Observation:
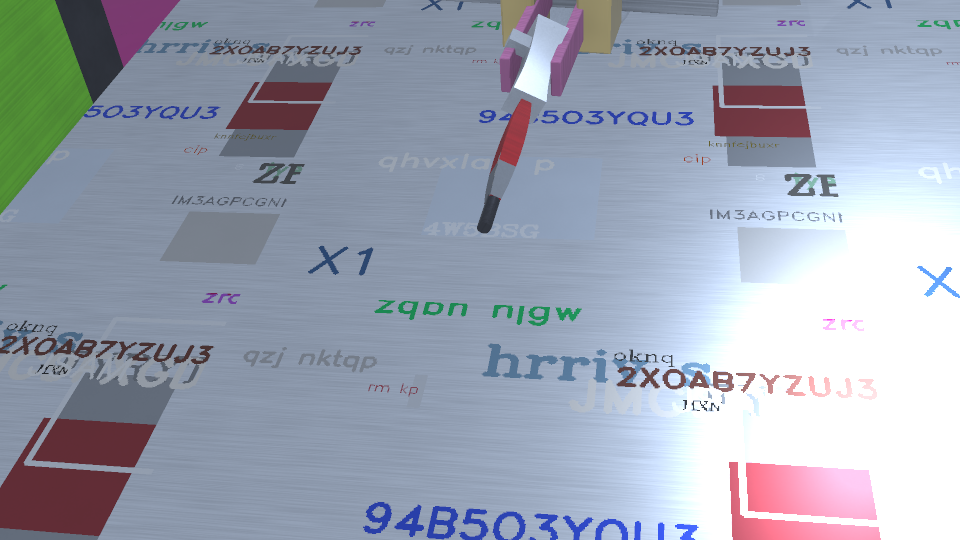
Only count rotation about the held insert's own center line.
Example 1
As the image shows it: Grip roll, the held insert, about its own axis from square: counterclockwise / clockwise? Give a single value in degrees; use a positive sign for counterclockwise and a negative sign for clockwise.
-27
